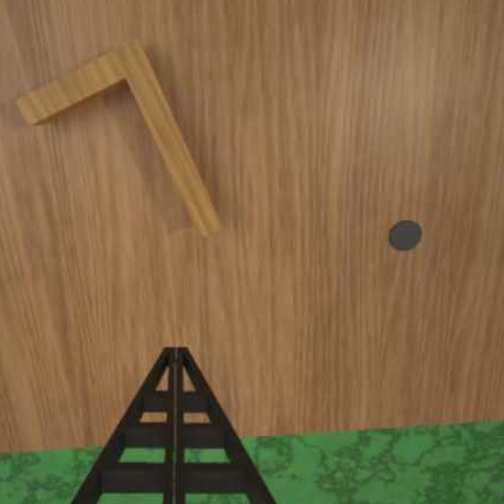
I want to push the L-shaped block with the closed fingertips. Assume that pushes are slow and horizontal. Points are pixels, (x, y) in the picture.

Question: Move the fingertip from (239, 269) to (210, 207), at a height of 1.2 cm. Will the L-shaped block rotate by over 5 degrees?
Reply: No
